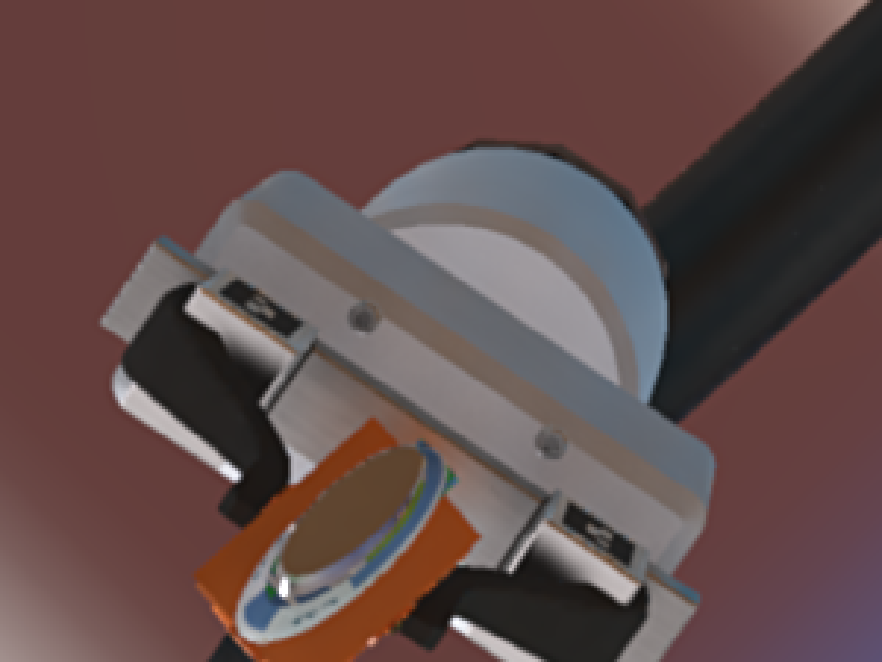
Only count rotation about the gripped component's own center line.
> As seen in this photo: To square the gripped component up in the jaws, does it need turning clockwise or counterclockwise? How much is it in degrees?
counterclockwise, 14 degrees
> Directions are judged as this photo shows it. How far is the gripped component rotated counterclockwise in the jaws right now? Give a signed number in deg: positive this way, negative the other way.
-14
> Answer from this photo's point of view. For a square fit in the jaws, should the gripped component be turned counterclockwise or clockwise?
counterclockwise
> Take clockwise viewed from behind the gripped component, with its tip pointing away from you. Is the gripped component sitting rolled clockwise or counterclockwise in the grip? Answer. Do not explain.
counterclockwise
